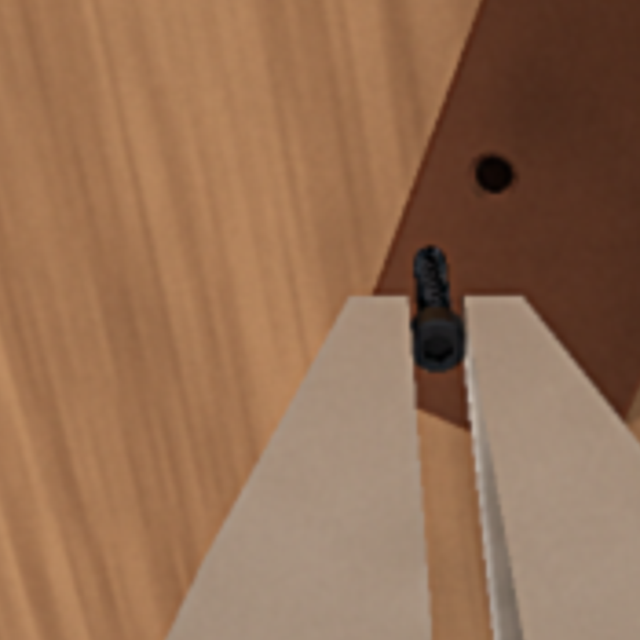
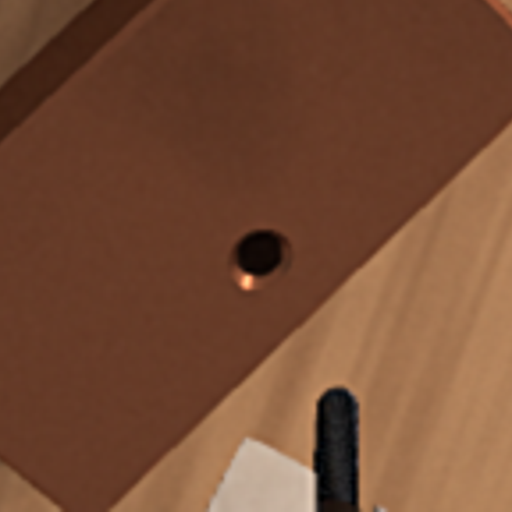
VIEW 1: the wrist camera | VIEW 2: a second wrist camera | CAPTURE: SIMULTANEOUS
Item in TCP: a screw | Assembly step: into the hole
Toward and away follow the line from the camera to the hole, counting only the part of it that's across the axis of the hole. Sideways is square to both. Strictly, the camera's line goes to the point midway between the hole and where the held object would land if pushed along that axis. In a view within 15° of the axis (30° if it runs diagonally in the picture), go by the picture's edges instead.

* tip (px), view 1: [429, 260]
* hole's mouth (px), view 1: [492, 177]
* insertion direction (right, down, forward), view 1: [0.25, -0.40, 0.88]
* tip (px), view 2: [337, 406]
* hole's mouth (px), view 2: [260, 259]
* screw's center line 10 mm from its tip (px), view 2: [335, 466]
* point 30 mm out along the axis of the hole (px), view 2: [312, 433]
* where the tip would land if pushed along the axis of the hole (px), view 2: [287, 254]
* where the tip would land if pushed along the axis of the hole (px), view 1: [474, 186]
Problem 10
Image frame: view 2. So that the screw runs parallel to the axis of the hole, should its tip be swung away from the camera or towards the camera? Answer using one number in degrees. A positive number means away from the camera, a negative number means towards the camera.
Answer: -11
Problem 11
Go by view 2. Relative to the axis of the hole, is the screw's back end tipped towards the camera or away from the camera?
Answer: towards
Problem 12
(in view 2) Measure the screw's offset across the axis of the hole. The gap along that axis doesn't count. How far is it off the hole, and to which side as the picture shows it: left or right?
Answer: 2.8 mm to the right
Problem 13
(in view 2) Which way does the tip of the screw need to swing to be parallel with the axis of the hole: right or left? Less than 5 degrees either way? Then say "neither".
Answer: left
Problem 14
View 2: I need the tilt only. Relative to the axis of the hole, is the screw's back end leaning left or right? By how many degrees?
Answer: 10 degrees left
